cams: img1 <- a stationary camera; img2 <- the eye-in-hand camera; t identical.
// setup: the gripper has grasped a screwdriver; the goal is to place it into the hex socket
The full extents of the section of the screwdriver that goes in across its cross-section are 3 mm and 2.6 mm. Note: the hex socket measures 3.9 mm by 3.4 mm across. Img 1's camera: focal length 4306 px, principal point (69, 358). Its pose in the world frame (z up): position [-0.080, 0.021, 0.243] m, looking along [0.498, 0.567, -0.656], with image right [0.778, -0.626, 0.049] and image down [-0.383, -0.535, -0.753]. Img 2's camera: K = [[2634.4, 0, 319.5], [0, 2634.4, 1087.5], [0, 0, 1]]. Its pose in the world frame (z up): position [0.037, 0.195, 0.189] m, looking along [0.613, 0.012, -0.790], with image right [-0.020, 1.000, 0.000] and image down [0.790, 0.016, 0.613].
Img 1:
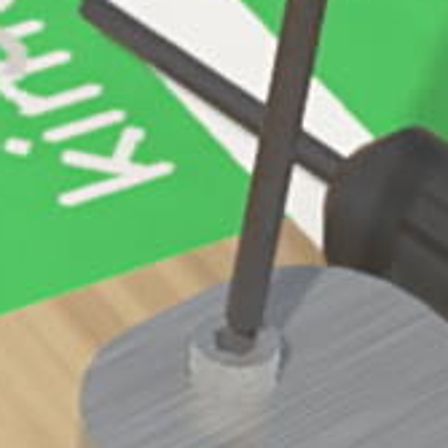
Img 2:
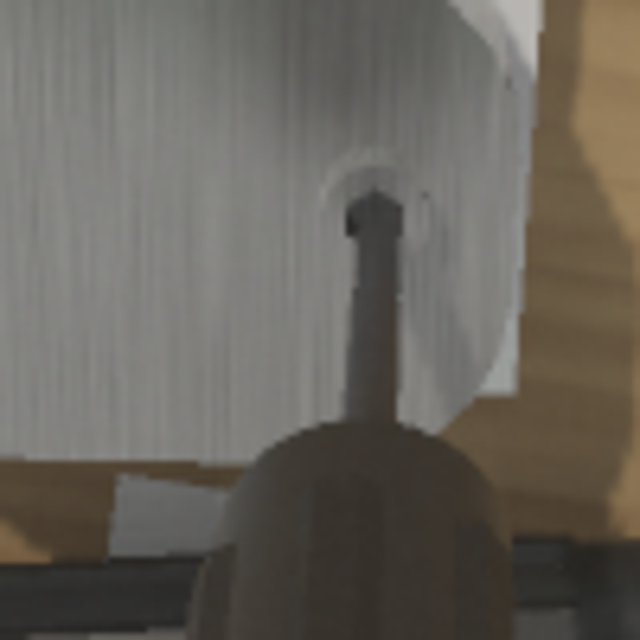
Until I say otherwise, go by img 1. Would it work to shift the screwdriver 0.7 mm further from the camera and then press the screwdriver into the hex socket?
Not yet. That move goes the wrong way. Tilt the screwdriver's tail end 4 degrees to the left, pivoting on its tip. Shift the screwdriver 0.7 mm nearer to the camera. Then guide it straight in.
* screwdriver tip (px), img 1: (242, 321)
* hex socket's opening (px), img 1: (236, 338)
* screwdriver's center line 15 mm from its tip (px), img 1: (273, 165)
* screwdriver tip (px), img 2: (378, 238)
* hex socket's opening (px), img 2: (374, 220)
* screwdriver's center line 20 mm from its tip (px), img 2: (371, 392)
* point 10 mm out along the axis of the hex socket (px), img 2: (377, 281)
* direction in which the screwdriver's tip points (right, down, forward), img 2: [0.04, -0.67, 0.74]
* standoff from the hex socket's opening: 1.2 mm
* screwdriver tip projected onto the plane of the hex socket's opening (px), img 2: (378, 231)
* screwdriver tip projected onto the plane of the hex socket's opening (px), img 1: (241, 333)
